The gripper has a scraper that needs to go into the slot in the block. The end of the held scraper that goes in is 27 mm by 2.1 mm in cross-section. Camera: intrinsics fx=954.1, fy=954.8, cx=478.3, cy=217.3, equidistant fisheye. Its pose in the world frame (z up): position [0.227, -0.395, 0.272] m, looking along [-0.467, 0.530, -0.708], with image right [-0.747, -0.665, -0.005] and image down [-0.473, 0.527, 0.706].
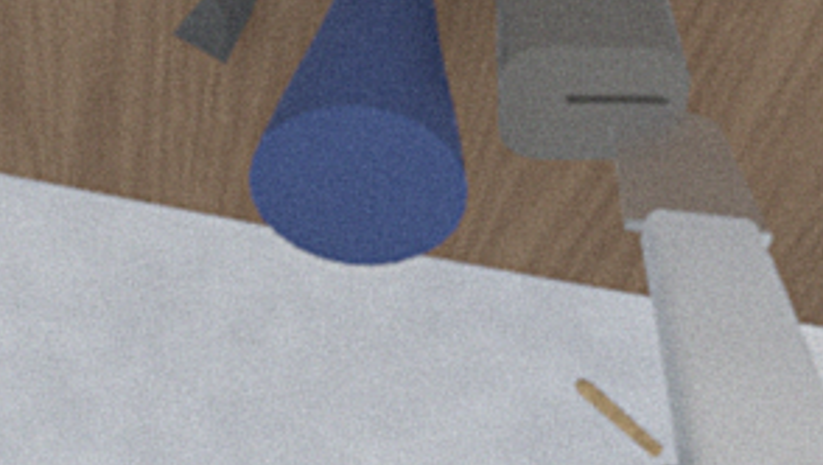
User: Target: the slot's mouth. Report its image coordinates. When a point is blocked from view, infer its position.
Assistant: (618, 99)
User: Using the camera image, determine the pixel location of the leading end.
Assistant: (660, 110)
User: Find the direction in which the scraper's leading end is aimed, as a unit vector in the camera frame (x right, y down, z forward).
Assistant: [0.08, -0.40, 0.91]
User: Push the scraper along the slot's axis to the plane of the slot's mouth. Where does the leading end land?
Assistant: (651, 72)
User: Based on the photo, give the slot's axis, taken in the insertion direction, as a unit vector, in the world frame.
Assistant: [0.00, 0.00, -1.00]
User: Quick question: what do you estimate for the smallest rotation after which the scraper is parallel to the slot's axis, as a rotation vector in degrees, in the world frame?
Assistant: [-13, -17, 0]
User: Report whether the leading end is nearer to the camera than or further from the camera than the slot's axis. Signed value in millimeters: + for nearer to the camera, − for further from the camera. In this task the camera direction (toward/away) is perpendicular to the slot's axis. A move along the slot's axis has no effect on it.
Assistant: 7.0
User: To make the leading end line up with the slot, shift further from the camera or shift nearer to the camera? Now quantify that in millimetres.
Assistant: Further, 7.0 mm
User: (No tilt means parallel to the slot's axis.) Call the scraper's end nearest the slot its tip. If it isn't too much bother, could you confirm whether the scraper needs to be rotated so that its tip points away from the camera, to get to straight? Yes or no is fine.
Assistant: No
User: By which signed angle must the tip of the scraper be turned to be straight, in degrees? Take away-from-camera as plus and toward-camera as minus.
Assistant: -22°
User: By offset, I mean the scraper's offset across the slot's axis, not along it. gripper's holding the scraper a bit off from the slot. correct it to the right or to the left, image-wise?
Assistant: to the left
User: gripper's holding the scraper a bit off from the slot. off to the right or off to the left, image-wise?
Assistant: to the right
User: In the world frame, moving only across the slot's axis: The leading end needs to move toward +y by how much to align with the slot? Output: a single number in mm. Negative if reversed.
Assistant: 12.4
